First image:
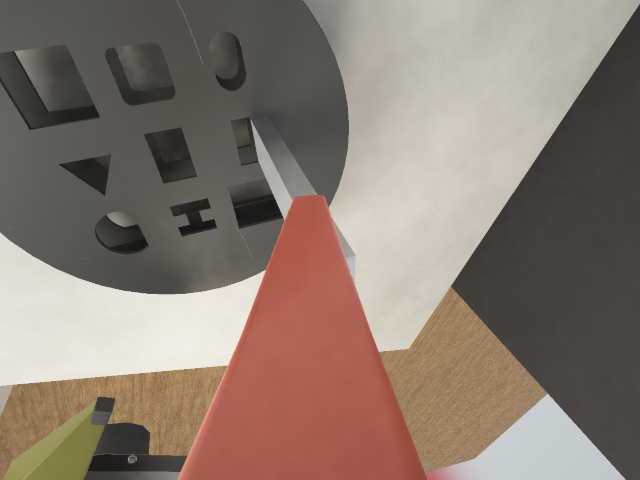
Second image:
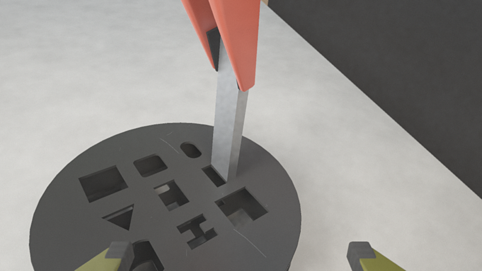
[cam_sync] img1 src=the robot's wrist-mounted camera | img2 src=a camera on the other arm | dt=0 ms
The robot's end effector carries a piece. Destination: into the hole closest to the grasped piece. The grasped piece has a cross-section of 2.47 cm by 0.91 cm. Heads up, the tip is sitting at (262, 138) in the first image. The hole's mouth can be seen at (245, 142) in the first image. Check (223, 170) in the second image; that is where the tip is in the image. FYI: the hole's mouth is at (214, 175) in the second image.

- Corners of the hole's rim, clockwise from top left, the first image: (230, 120), (250, 117), (259, 162), (241, 166)
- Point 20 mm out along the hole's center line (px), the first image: (251, 156)
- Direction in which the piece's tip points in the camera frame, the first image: [-0.31, -0.61, 0.73]
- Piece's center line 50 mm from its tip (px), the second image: (228, 125)
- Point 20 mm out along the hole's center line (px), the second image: (215, 158)
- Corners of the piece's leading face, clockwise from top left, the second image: (211, 163), (219, 160), (235, 177), (226, 181)
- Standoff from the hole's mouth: 0.6 mm
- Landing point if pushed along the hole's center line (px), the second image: (223, 171)
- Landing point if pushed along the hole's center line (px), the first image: (262, 138)
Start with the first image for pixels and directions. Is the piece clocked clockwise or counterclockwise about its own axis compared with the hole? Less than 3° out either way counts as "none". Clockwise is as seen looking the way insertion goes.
none
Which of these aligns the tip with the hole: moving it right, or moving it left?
Left
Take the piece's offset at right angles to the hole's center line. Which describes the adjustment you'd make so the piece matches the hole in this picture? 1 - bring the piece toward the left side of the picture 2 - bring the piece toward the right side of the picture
1
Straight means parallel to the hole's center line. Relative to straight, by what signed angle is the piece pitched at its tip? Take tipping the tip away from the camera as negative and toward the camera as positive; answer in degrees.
+2°
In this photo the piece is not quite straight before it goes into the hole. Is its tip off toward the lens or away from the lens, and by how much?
Toward the lens, 2°
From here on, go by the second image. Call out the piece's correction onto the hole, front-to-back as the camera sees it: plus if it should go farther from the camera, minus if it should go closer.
-6.0 mm
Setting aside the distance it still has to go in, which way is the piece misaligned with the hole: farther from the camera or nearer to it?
Farther
